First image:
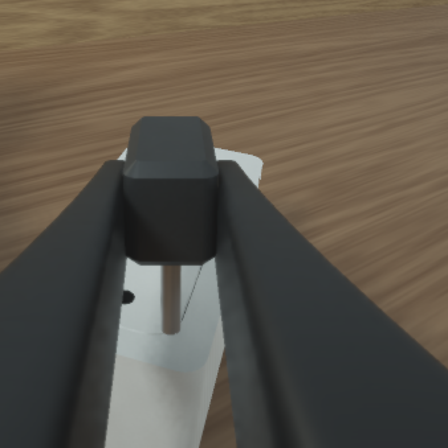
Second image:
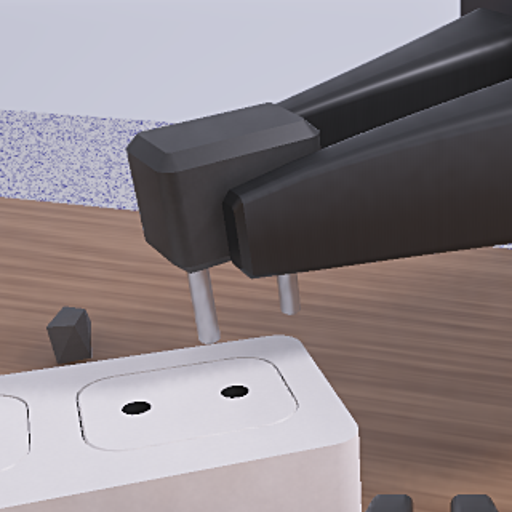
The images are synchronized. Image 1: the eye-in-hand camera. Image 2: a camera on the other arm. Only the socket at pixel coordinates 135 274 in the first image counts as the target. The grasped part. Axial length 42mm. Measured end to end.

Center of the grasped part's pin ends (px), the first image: (170, 303)
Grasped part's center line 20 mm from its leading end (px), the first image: (170, 227)
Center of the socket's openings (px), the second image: (186, 399)
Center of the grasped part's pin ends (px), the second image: (251, 325)
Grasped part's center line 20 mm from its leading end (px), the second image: (238, 236)
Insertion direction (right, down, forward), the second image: [-0.01, 0.87, 0.49]
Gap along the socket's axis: 0.8 cm
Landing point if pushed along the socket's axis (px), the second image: (254, 359)
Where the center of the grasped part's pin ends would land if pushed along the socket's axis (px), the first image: (167, 329)
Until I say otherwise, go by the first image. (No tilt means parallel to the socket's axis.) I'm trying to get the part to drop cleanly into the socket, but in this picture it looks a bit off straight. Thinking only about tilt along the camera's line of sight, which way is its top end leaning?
Away from the camera
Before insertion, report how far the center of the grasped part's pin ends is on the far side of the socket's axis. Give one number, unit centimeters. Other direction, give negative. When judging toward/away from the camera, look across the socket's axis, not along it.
-1.9
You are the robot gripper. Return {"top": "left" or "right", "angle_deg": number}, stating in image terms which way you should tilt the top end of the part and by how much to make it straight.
{"top": "right", "angle_deg": 5}
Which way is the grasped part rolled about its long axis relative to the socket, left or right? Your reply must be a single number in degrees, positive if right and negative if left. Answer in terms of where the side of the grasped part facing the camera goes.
+15
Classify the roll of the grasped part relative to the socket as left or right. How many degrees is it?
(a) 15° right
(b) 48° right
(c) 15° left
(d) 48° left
a
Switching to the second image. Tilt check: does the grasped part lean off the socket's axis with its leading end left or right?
Right
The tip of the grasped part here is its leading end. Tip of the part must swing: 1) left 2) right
1
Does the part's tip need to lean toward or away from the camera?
It needs to lean toward the camera.
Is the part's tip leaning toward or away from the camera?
It's leaning away from the camera.
